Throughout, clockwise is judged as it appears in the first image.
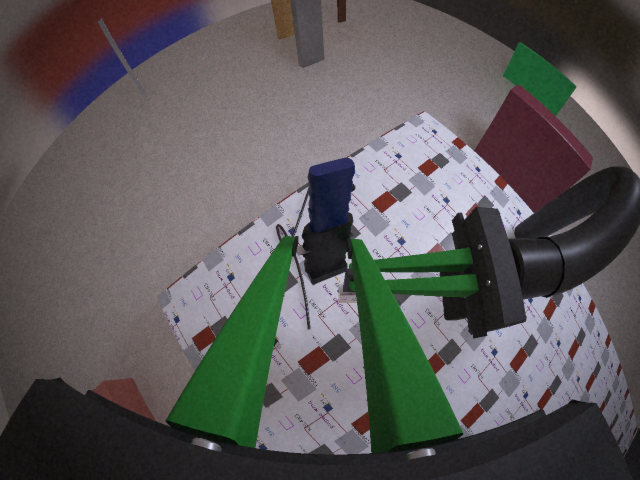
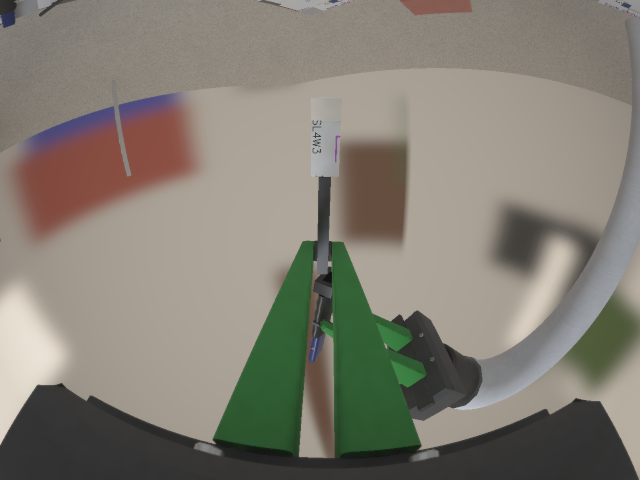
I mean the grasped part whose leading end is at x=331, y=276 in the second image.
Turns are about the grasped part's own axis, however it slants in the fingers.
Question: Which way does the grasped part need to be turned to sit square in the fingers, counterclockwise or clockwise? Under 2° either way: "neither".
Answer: clockwise
